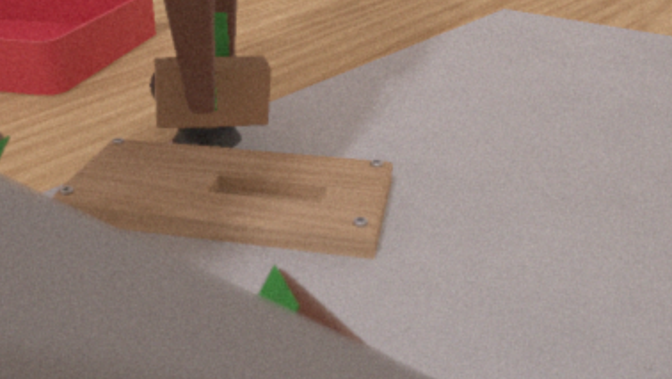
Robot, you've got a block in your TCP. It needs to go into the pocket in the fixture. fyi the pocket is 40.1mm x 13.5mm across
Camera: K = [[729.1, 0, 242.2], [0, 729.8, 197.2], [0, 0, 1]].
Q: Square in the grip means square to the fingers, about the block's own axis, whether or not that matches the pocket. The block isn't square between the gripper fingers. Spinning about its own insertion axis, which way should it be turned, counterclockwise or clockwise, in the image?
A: clockwise

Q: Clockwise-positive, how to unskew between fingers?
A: +24°

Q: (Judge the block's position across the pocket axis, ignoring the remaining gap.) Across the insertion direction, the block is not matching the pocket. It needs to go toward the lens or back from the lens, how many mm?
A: Toward the lens, 11 mm.

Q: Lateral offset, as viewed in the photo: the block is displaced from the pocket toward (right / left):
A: Left

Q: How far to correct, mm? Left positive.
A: -18 mm

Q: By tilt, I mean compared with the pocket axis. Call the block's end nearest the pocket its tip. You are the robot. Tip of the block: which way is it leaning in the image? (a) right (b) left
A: b

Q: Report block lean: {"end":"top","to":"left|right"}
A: {"end":"top","to":"right"}

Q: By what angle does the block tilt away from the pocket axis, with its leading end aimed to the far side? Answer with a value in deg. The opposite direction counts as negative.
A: 1

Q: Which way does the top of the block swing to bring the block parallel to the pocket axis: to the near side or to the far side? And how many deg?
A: Far side, 1 degree

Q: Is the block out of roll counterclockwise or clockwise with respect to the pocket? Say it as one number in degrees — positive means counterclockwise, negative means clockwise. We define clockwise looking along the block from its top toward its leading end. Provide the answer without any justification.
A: 24

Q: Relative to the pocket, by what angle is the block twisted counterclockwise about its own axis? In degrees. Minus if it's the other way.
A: 24

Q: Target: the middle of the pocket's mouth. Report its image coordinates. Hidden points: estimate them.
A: (266, 186)

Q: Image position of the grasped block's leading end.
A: (211, 120)

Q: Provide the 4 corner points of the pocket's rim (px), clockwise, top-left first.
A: (218, 173), (326, 183), (319, 201), (206, 190)

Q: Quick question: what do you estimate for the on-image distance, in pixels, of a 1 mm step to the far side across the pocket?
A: 1.3

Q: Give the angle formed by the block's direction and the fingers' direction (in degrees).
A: 6 degrees

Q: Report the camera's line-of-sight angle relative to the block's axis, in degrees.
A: 66 degrees

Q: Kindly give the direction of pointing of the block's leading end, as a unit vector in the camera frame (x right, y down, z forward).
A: [-0.03, 0.87, 0.49]

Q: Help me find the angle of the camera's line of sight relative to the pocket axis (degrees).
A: 63 degrees

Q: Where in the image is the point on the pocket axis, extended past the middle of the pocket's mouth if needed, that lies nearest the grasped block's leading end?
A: (265, 130)
